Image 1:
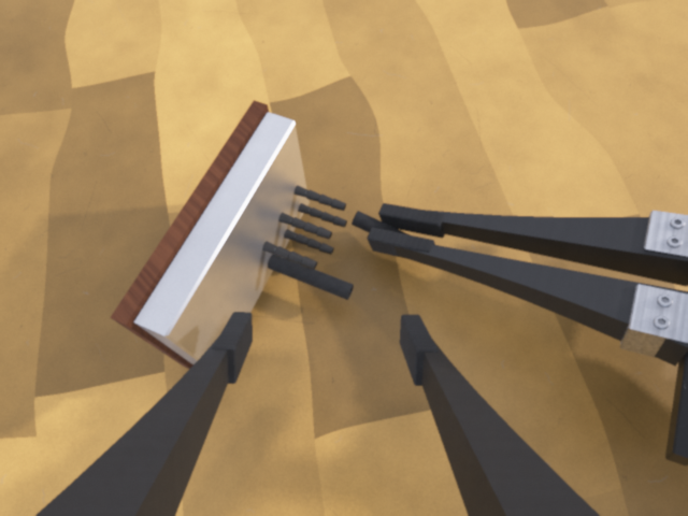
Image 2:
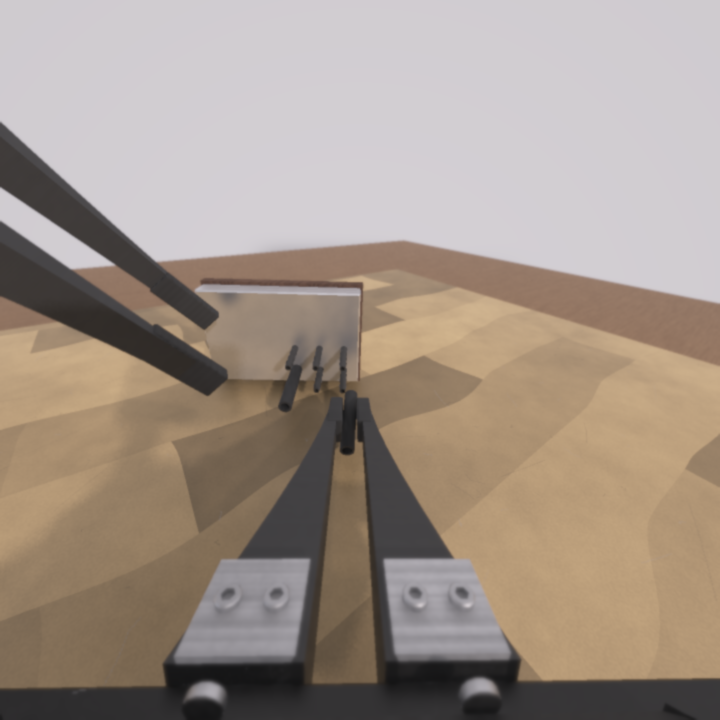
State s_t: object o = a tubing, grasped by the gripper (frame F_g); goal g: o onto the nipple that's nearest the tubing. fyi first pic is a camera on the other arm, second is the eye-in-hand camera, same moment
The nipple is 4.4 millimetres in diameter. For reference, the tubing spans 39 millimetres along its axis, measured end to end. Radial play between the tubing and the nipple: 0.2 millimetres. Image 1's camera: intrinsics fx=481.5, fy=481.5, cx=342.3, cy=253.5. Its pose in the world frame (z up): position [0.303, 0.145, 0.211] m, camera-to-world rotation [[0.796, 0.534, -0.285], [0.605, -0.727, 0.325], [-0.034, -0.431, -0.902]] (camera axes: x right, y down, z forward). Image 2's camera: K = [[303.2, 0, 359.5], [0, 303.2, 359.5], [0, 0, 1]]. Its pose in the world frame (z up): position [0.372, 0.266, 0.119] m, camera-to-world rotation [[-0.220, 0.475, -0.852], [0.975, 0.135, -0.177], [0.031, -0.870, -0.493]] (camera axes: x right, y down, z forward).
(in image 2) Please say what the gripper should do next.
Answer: Tilt the tubing's tail end 2° to the right and 7° toward the viewer, pivoting on its leading end. Move the tubing 4.9 mm to the left. Then guide it straight on.
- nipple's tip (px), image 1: [345, 224]
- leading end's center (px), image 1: [354, 217]
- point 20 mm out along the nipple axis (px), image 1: [386, 238]
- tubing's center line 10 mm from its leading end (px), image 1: [374, 226]
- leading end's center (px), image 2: [351, 394]
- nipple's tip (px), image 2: [342, 391]
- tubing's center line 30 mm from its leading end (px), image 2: [348, 436]
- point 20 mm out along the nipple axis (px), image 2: [341, 413]
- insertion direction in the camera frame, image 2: [-0.02, -0.49, 0.87]
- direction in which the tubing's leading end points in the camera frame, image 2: [0.03, -0.60, 0.80]
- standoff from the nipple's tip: 2.3 mm
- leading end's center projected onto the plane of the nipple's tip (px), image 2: [351, 391]
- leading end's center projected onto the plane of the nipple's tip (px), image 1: [350, 215]
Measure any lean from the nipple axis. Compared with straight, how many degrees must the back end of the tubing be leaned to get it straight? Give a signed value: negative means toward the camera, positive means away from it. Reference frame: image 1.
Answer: -5°
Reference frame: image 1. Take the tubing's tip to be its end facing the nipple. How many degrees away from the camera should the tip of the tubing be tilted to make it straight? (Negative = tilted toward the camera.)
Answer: 5°
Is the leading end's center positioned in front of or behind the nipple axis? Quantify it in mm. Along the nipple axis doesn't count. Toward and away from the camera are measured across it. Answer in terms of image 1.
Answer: behind, 2.6 mm
